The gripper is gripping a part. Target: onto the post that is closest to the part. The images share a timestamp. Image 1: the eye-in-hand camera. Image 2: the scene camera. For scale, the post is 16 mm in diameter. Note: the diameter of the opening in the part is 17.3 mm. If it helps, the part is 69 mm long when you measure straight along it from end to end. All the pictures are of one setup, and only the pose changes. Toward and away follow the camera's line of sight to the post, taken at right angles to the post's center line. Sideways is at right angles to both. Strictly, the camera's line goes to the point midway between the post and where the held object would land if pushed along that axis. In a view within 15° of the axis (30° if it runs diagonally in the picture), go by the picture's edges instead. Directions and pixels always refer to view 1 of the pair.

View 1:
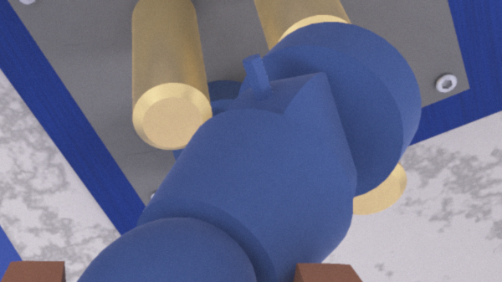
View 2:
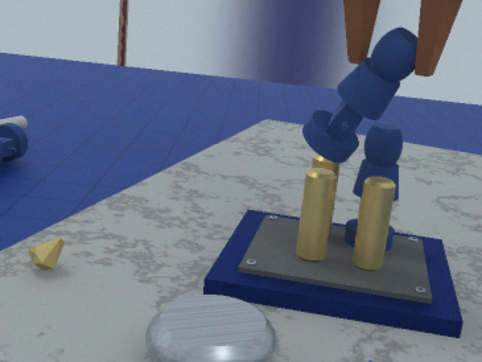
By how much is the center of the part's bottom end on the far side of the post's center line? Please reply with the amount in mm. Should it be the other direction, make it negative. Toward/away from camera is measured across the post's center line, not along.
0

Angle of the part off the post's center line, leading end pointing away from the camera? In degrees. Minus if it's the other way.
17

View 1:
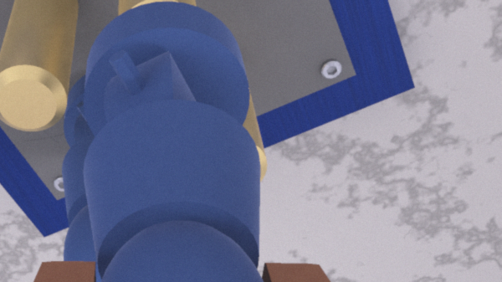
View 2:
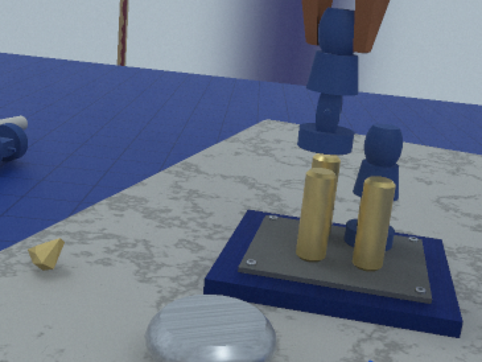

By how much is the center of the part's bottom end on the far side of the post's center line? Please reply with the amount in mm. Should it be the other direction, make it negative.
0

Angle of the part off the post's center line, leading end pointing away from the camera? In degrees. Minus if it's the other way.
0
